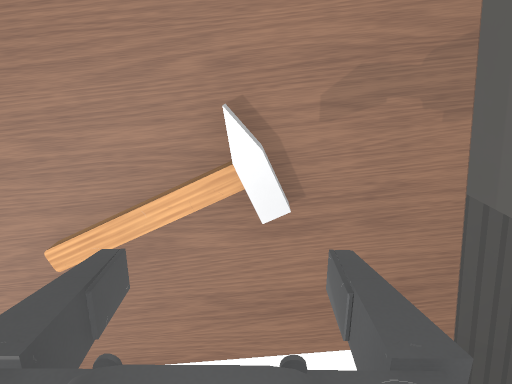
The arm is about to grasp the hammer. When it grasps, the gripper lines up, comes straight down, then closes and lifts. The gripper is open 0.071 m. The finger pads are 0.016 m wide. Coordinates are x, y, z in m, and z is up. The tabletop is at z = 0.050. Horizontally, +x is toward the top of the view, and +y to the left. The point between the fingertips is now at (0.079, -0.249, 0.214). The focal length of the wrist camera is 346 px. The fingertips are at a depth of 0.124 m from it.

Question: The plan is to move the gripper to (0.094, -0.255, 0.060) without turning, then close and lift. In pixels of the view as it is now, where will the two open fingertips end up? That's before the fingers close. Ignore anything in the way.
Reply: (204, 149) and (296, 149)

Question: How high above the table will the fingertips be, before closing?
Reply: 0.010 m

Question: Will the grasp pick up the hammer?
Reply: Yes
